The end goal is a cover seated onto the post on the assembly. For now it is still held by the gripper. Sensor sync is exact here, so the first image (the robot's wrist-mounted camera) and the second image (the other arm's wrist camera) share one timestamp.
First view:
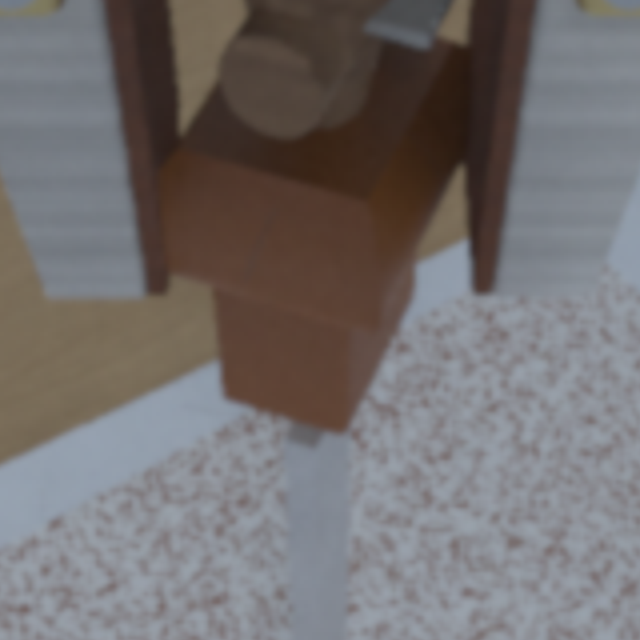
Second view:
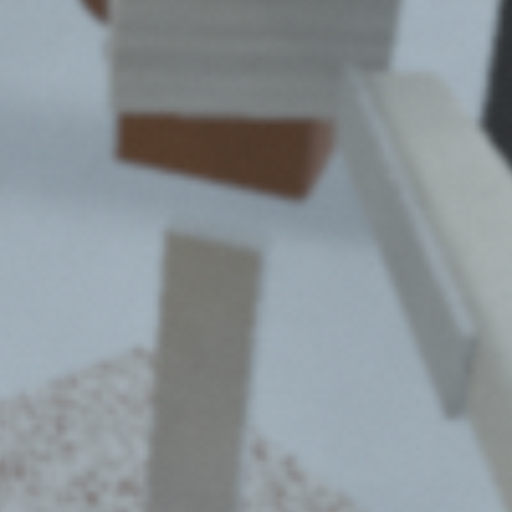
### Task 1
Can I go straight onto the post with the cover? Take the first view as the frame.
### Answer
Yes. It's lined up and straight, so guide it straight on.
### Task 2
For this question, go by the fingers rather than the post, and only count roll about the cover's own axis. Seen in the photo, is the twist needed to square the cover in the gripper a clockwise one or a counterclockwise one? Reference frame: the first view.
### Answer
It's a counterclockwise twist.
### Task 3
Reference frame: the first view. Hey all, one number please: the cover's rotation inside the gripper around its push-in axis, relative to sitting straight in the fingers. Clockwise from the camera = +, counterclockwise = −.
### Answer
22°
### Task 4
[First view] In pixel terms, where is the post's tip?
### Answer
(318, 408)
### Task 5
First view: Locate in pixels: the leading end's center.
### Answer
(320, 346)
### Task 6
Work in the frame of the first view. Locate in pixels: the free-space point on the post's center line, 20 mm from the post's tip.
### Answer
(316, 244)
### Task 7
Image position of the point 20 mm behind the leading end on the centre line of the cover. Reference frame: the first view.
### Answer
(320, 162)
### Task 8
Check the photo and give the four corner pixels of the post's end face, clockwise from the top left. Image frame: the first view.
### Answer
(321, 367), (352, 377), (315, 449), (283, 439)
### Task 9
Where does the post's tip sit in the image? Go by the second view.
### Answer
(218, 232)
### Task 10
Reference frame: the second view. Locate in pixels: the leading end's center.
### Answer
(225, 155)
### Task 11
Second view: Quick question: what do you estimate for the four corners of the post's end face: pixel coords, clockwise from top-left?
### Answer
(175, 213), (271, 235), (262, 251), (164, 229)
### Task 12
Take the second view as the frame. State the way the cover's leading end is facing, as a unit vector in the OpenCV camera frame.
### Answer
[-0.02, 0.89, 0.46]
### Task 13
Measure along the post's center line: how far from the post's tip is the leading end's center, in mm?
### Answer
8.3 mm
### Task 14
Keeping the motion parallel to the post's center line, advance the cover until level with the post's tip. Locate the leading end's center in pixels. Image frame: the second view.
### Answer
(218, 231)
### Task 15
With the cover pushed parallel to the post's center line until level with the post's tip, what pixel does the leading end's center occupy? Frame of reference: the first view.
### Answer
(320, 408)
